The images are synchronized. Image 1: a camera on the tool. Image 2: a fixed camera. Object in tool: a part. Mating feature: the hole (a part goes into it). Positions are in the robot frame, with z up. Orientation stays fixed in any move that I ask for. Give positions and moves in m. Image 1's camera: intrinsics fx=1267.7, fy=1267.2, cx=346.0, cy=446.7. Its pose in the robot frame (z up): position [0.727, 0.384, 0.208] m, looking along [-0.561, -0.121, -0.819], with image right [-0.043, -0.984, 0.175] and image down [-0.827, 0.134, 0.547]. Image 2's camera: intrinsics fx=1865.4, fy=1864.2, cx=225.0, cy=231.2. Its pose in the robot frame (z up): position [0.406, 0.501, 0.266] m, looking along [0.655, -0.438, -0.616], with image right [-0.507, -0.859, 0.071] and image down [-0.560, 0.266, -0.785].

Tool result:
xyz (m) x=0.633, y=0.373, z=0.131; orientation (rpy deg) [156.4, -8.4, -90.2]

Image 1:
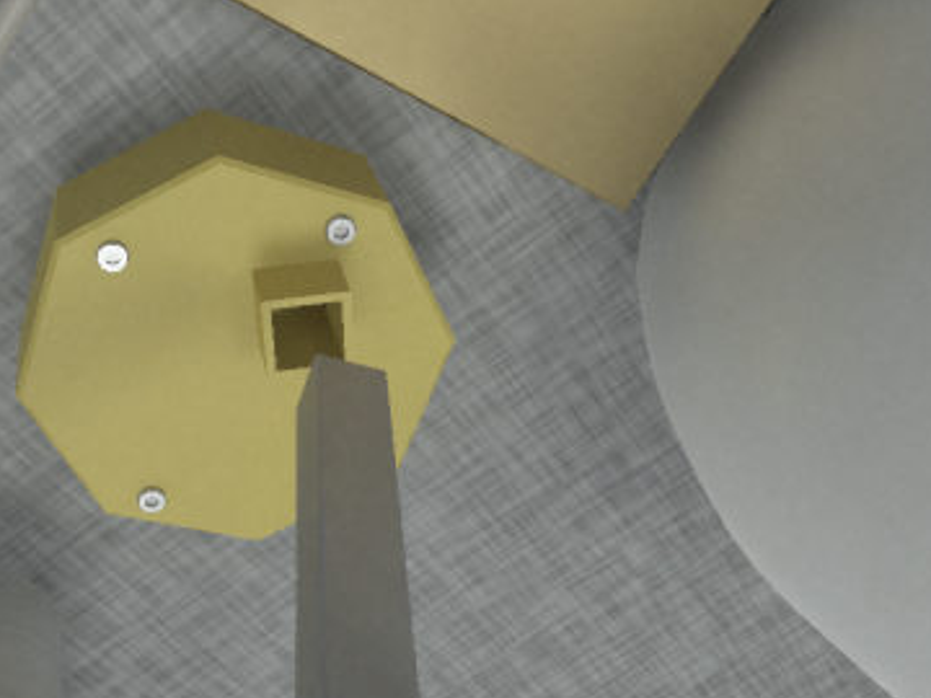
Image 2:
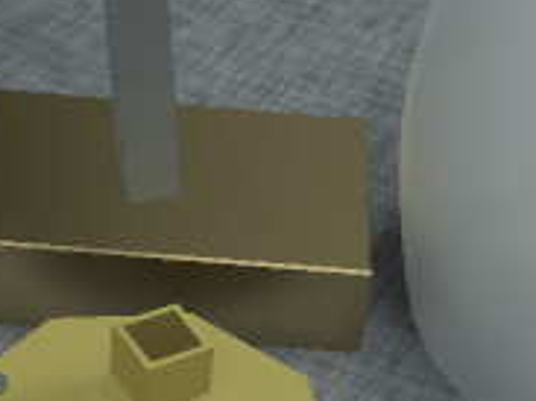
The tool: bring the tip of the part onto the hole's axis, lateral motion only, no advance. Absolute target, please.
x=0.625, y=0.373, z=0.131

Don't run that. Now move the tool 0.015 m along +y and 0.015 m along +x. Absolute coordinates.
x=0.648, y=0.388, z=0.131

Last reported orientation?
[156.4, -8.4, -90.2]
